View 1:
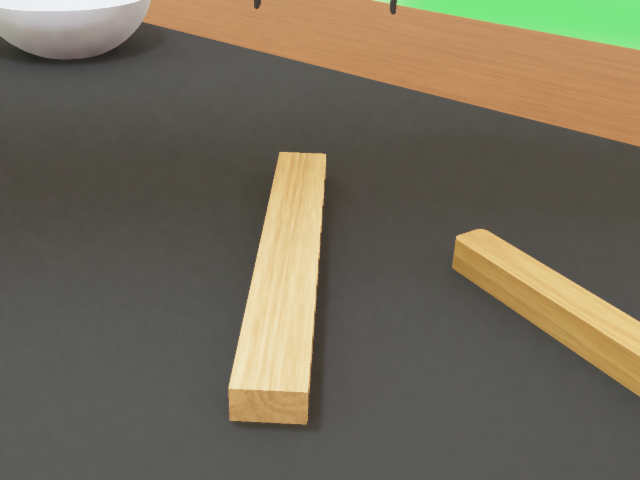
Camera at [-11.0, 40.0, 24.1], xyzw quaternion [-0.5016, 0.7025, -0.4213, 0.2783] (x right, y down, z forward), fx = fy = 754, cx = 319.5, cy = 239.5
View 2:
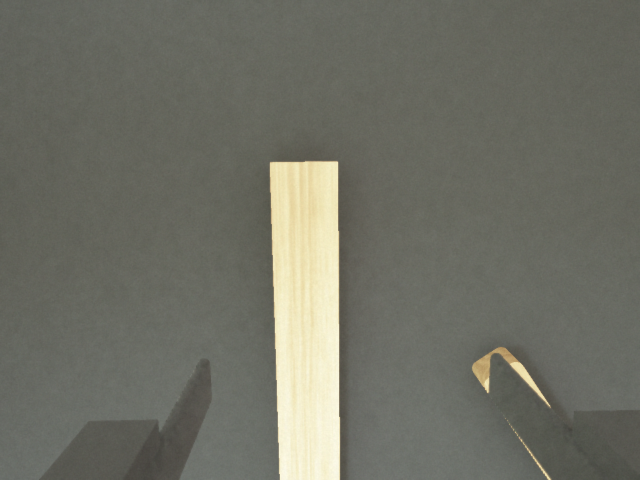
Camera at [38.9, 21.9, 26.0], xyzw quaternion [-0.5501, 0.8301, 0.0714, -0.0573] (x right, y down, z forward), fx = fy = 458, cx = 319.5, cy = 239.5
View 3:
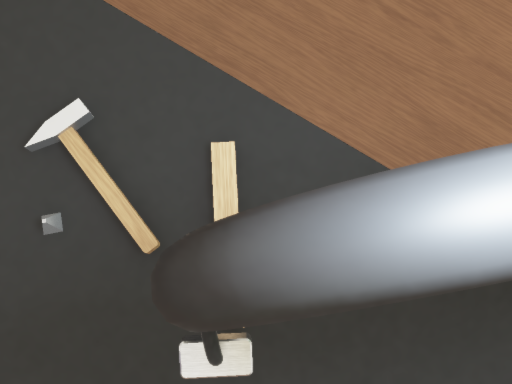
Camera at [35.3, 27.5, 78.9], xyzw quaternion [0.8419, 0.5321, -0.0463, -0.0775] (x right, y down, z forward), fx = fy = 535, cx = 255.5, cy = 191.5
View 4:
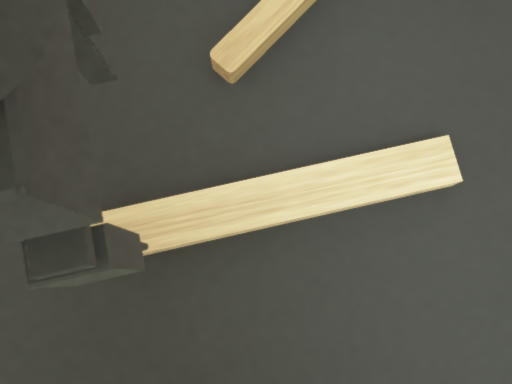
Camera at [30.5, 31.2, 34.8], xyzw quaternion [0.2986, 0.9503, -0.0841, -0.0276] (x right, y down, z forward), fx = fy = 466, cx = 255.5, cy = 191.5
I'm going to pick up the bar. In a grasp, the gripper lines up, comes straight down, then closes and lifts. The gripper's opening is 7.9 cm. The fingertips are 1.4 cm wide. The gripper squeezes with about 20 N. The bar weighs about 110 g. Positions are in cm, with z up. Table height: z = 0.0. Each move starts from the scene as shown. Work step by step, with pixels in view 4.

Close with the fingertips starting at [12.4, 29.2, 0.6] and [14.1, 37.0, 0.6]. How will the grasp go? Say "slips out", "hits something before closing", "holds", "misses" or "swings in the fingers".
Open fingertips: [434, 116] and [481, 210]
Their height above the table: 0.6 cm
Way in: clear.
The fingers overlap it by 1.2 cm from their tips.
They meet a corner or a slope.
That's too steep for friction to hold.
Answer: slips out

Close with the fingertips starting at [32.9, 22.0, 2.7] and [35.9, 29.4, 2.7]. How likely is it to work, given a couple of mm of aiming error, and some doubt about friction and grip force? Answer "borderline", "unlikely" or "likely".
Open fingertips: [152, 186] and [173, 298]
Their height above the table: 2.7 cm
Way in: clear.
Between the pads: nothing. They close 0.9 cm short of it.
Answer: unlikely

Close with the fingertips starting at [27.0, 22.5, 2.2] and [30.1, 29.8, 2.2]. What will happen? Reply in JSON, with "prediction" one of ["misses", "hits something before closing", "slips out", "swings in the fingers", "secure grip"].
Open fingertips: [225, 146] and [248, 254]
Their height above the table: 2.2 cm
Way in: clear.
Between the pads: nothing. They close 0.3 cm short of it.
Answer: {"prediction": "misses"}

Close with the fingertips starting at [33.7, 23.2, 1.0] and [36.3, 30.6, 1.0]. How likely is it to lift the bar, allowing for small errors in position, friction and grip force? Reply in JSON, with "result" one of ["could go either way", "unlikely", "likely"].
Open fingertips: [156, 208] and [183, 315]
Their height above the table: 1.0 cm
Way in: a finger hits the bar at [162, 202].
Answer: {"result": "unlikely"}

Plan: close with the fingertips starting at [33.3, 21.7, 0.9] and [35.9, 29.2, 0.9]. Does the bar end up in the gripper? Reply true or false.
Open fingertips: [150, 190] and [176, 295]
Their height above the table: 0.9 cm
Way in: clear.
The fingers overlap it by 1.0 cm from their tips.
Width at the pads: 3.5 cm
Once gripped, the pads press on it head-on.
Weight: about 110 g
Center of mass: [274, 200], 8.6 cm horizontally from the middle of where it's gripped
The pads can hold that.
Answer: true

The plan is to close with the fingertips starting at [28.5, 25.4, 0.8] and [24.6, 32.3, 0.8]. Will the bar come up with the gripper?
Open fingertips: [232, 194] and [329, 240]
Their height above the table: 0.8 cm
Way in: a finger hits the bar at [233, 183].
Answer: No.
